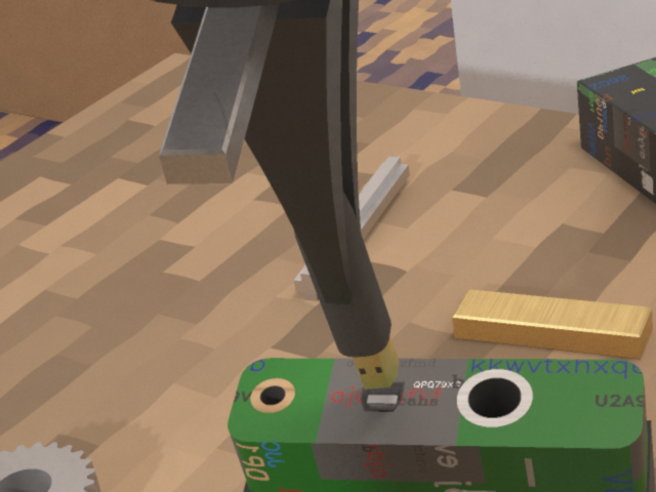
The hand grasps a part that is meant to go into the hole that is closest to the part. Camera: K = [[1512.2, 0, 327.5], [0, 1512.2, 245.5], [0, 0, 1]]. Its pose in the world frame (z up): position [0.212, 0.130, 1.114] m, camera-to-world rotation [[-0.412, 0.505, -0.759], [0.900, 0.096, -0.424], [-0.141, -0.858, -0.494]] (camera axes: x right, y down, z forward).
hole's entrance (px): (381, 396)
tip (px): (379, 376)
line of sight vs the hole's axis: 42°
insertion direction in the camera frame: [0.18, 0.72, 0.67]
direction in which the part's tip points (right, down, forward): [0.27, 0.73, 0.63]
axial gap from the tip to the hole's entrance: 5.7 mm
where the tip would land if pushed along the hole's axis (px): (383, 393)
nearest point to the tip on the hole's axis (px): (377, 379)
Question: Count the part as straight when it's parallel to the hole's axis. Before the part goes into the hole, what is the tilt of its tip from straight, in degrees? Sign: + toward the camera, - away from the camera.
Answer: +3°
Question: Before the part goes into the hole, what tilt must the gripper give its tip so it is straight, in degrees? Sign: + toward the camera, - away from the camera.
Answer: -3°
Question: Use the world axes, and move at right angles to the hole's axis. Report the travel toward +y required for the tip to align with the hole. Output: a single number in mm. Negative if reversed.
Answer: -0.2
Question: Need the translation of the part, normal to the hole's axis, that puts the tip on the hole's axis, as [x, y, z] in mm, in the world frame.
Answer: [0.8, -0.2, -0.2]
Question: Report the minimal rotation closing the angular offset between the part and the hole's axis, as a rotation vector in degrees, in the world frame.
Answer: [-5, 0, 1]
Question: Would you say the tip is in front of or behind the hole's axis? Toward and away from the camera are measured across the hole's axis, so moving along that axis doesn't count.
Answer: behind
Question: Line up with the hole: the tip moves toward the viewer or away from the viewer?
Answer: toward
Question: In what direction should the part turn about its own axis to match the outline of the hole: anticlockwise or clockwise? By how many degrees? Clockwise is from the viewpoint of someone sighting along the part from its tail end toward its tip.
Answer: 2° clockwise
